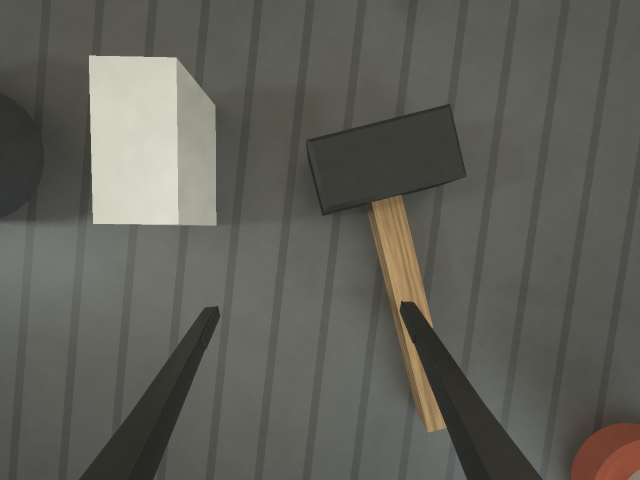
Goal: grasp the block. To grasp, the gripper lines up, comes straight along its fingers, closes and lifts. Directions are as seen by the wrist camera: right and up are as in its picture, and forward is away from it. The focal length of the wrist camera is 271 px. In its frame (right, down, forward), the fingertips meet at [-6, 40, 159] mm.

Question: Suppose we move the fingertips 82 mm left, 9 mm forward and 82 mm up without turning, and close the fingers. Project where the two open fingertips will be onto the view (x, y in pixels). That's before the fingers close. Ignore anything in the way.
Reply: [92, 174] and [264, 171]

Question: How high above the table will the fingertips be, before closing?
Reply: 44 mm

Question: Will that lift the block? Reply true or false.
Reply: true

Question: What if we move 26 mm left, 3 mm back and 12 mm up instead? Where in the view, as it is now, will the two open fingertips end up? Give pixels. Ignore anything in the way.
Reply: [171, 290] and [355, 286]

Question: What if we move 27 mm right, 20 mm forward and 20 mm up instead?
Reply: [272, 272] and [432, 268]
